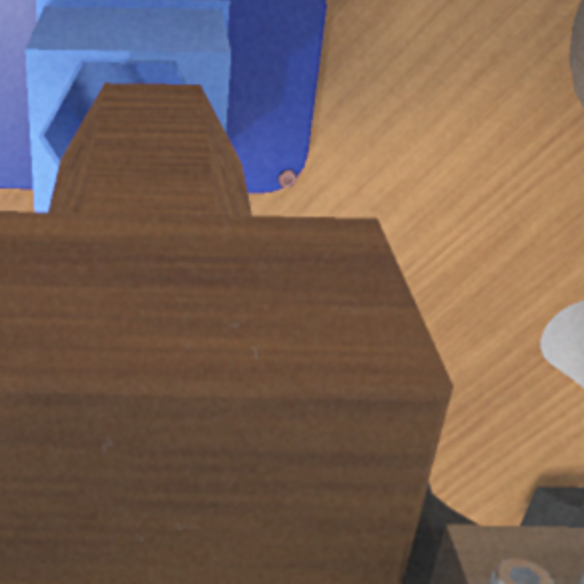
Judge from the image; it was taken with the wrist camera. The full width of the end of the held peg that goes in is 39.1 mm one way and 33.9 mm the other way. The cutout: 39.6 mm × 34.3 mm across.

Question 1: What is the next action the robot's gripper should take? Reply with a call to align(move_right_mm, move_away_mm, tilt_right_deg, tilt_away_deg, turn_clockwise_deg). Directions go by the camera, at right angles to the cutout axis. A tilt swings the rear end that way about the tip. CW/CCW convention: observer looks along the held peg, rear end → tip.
align(-5.5, 2.7, 0, 0, 0)
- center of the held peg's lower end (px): (150, 162)
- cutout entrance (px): (127, 138)
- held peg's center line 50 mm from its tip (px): (148, 277)
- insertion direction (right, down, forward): [0.02, -0.58, 0.82]
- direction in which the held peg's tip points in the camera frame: [0.02, -0.58, 0.82]
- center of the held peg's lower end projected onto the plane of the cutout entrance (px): (151, 128)
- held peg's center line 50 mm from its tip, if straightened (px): (148, 276)
